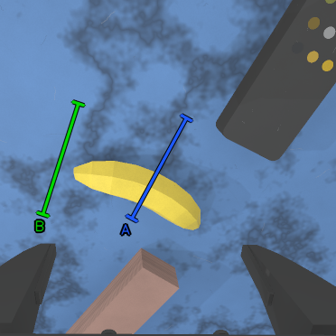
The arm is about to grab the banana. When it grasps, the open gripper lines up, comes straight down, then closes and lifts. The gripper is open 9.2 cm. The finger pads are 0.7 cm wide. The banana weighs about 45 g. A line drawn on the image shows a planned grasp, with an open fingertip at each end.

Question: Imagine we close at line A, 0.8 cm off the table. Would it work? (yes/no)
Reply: yes
